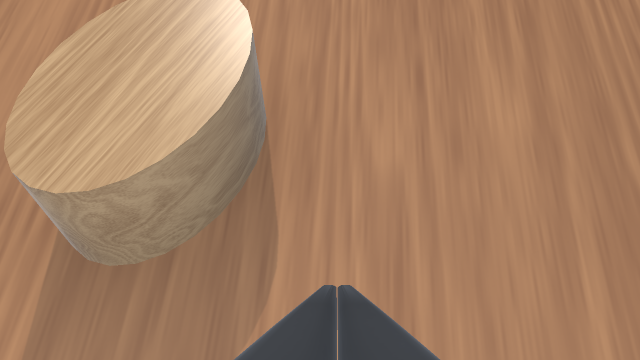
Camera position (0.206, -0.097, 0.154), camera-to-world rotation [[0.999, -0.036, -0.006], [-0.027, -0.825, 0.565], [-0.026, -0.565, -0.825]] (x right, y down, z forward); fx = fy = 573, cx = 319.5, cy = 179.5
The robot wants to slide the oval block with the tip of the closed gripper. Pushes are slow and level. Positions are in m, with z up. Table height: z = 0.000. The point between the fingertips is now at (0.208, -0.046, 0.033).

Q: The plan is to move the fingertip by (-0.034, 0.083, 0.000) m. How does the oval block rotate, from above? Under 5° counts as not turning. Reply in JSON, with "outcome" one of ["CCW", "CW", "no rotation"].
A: {"outcome": "CCW"}
